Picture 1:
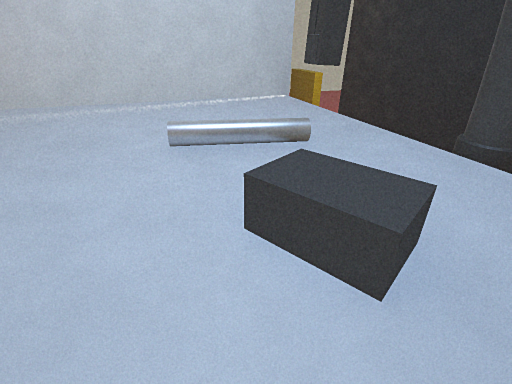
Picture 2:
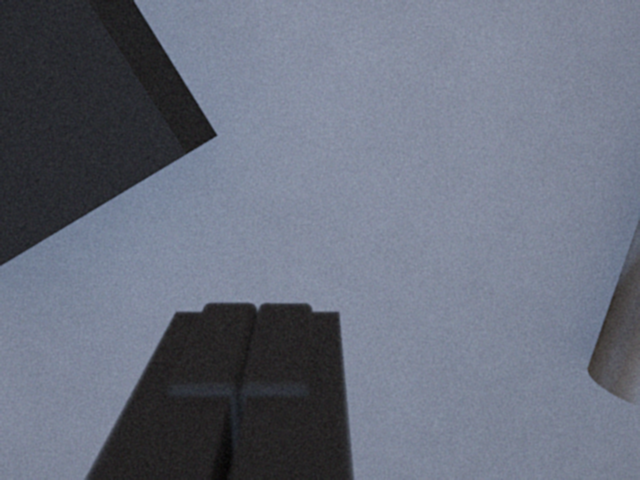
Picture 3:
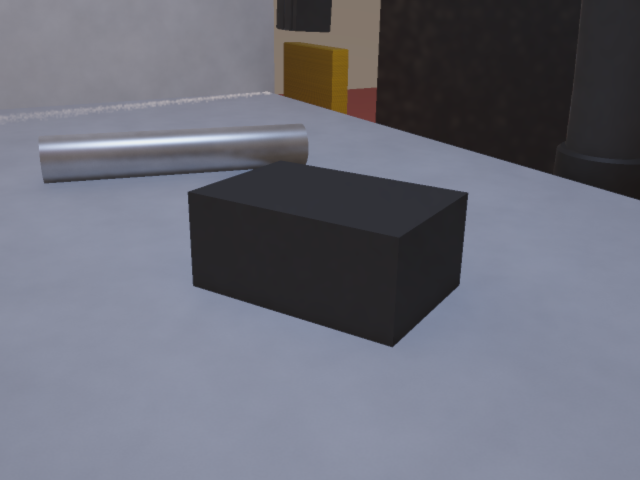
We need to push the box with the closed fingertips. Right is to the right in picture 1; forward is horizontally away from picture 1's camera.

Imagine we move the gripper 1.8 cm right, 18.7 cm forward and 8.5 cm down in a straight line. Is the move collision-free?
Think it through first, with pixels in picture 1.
Path of the gripper's tip: (321, 64) to (303, 112)
Height above the table: 12.4 cm to 3.9 cm
Nothing is in the way.
Answer: Yes.
